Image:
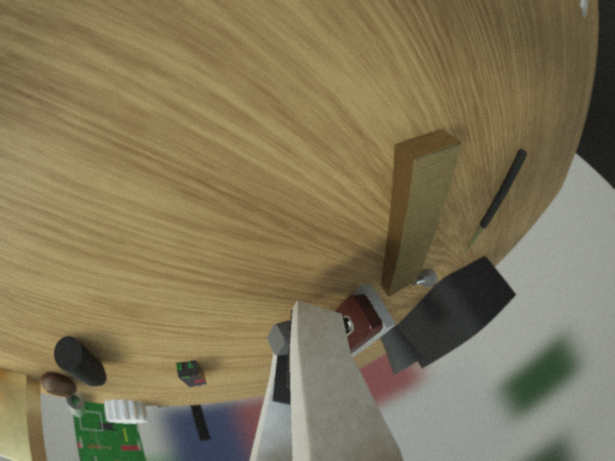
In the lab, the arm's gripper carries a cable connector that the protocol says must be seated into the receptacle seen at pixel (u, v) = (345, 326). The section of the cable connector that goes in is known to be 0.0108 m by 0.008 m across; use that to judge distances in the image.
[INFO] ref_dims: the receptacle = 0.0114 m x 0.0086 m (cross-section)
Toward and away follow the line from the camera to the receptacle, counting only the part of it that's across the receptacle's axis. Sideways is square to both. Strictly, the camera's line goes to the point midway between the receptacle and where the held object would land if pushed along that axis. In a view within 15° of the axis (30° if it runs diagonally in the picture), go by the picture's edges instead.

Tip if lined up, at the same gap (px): (326, 331)
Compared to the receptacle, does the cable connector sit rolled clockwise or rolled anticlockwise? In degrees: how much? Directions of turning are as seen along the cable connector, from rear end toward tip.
Anticlockwise, 8°
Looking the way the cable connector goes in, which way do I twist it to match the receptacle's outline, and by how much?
Clockwise, 8°
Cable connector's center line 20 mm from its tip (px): (310, 333)
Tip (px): (341, 327)
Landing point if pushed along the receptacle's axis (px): (360, 322)
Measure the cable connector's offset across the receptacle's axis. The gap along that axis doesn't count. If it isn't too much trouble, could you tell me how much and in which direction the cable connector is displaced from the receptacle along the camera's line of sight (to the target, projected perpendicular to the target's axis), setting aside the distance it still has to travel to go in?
13 mm toward the camera
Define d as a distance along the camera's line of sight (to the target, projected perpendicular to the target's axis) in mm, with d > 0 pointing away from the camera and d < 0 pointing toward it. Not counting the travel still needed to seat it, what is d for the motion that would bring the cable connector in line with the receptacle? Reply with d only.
13
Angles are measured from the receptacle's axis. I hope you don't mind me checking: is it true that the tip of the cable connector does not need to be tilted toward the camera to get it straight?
No
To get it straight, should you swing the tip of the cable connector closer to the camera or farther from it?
closer
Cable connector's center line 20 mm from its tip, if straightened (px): (308, 334)
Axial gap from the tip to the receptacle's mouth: 14 mm
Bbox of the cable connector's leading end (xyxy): [333, 316, 349, 337]
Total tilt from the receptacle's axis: 5°
